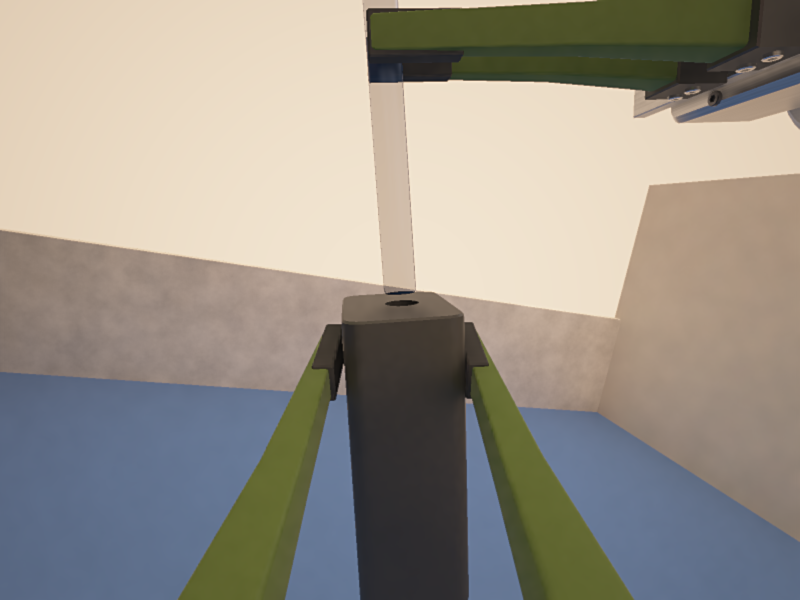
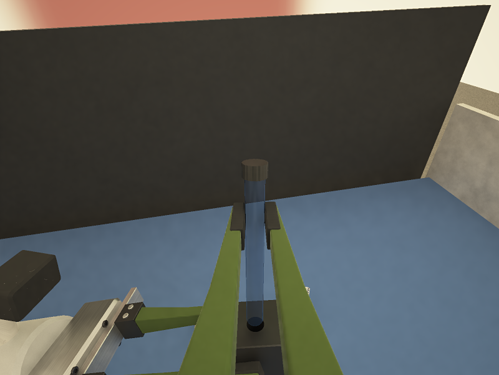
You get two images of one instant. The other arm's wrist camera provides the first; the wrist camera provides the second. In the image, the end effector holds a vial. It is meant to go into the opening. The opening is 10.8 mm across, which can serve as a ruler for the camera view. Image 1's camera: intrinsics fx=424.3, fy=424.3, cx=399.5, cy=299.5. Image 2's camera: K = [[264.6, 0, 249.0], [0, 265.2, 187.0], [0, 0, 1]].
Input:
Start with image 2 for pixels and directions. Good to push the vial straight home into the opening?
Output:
Yes. It's lined up and straight, so push it straight in.
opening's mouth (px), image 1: [401, 303]
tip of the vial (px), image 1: [400, 292]
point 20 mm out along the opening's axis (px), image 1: [399, 238]
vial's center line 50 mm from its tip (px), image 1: [388, 123]
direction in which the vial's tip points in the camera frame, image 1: [0.07, 0.99, 0.14]
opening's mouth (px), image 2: [255, 324]
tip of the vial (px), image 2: [254, 319]
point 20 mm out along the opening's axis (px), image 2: [254, 299]
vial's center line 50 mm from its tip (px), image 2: [254, 250]
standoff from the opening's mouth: 3.3 mm
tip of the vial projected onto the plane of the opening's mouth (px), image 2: [254, 323]
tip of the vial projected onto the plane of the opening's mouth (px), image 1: [400, 303]
